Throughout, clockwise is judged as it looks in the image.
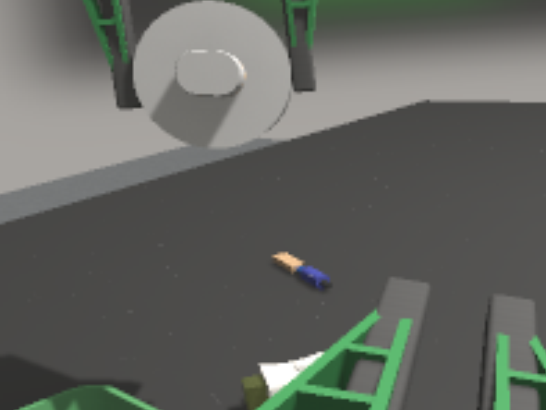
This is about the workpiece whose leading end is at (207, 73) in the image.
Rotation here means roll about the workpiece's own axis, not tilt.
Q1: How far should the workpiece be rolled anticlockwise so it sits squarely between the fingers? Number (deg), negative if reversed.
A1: +8

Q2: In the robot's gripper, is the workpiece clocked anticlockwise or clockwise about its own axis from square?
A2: clockwise
